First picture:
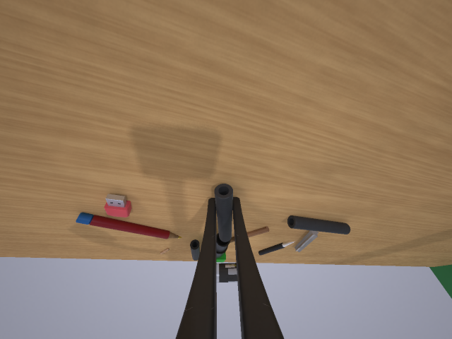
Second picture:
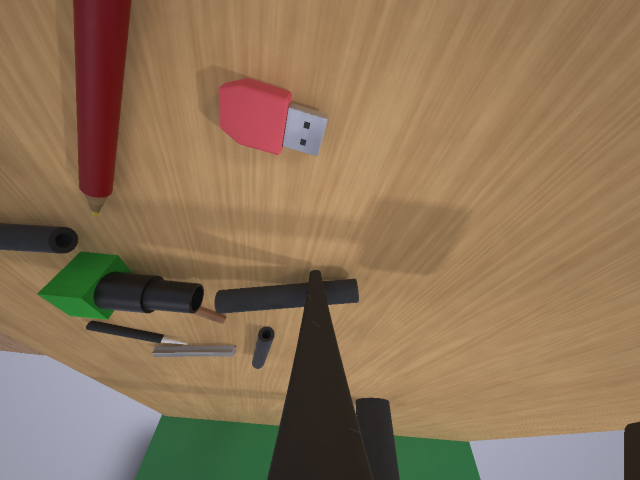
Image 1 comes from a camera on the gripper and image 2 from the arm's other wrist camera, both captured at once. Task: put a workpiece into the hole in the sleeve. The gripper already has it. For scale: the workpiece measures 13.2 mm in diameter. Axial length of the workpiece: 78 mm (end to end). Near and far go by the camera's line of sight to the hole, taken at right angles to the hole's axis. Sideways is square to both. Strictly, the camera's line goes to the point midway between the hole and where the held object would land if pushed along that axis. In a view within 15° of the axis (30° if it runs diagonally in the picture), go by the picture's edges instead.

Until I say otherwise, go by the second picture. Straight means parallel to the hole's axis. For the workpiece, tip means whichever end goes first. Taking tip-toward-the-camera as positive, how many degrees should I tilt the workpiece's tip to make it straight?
8 degrees
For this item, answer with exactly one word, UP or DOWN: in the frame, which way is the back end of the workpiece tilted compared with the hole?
UP
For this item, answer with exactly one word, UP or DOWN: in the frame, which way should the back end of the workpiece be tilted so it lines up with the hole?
DOWN
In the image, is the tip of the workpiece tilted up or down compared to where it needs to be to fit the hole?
down
